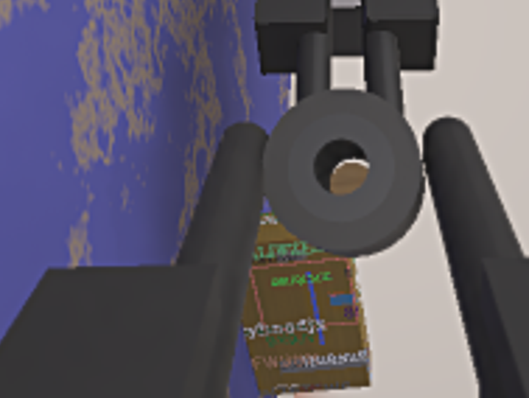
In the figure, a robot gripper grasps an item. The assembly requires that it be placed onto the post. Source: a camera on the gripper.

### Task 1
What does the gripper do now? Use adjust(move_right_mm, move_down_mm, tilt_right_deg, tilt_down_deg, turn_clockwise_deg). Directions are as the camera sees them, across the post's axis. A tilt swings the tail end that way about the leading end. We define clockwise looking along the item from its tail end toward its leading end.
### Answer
adjust(-0.3, 0.0, 7, 0, 0)
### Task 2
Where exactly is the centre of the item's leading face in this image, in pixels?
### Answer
(353, 183)
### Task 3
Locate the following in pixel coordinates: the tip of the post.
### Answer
(352, 184)
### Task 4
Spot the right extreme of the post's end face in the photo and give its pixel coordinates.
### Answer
(374, 184)
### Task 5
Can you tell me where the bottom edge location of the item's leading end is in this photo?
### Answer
(354, 257)
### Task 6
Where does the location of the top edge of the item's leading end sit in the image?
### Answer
(353, 113)
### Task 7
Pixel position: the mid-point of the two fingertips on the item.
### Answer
(346, 149)
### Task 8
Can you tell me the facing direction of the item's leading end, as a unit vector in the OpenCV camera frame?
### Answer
[0.14, 0.35, 0.92]
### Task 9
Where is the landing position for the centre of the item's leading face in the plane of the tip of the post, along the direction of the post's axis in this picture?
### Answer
(353, 184)
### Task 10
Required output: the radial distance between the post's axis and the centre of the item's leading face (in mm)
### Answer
0.3 mm
